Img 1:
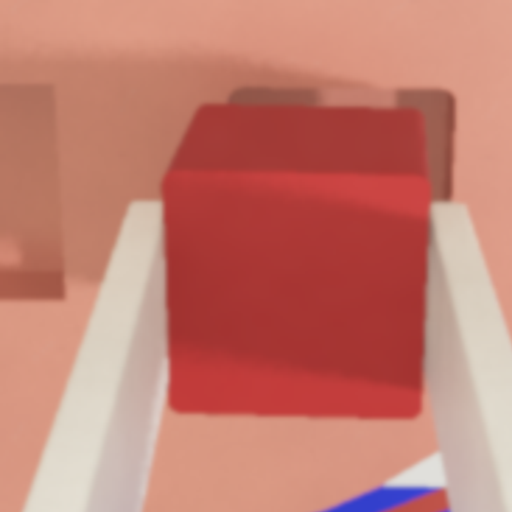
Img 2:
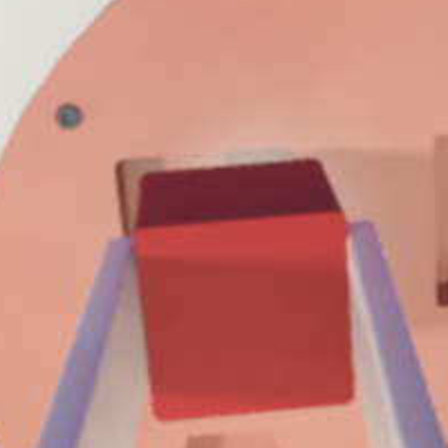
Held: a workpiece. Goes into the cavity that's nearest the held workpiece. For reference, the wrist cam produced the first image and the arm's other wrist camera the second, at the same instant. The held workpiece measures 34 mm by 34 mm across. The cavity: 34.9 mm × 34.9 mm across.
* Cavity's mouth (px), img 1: x=341, y=197
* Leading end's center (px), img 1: x=308, y=215
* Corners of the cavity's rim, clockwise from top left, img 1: x=228, y=87, x=457, y=88, x=447, y=301, x=230, y=300
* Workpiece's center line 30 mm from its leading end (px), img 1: x=297, y=286
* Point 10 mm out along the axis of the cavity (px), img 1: x=342, y=217
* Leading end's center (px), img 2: x=237, y=251
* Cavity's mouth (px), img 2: x=212, y=239
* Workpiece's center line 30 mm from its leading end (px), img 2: x=246, y=309
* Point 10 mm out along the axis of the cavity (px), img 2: x=210, y=256
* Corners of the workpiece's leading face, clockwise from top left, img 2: x=138, y=172, x=322, y=156, x=331, y=326, x=157, y=342
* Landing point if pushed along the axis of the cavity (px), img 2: x=238, y=237
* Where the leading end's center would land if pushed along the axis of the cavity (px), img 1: x=308, y=197
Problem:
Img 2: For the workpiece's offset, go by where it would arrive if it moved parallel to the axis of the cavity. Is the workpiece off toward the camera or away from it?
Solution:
toward
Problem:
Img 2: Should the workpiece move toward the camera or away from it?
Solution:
away
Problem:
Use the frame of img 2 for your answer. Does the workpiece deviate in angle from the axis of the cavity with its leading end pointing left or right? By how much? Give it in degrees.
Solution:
Left, 3 deg
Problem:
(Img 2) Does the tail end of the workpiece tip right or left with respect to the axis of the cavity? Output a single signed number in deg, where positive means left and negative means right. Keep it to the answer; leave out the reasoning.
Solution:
-3
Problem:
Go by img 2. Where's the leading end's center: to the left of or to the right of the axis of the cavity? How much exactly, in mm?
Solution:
Right, 5.1 mm
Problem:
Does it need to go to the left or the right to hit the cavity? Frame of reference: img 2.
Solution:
left
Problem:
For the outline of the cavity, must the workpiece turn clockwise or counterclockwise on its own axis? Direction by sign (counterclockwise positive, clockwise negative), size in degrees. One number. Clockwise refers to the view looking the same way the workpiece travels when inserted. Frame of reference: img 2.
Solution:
0
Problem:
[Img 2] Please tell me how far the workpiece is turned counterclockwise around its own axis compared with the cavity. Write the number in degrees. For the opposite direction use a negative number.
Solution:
0
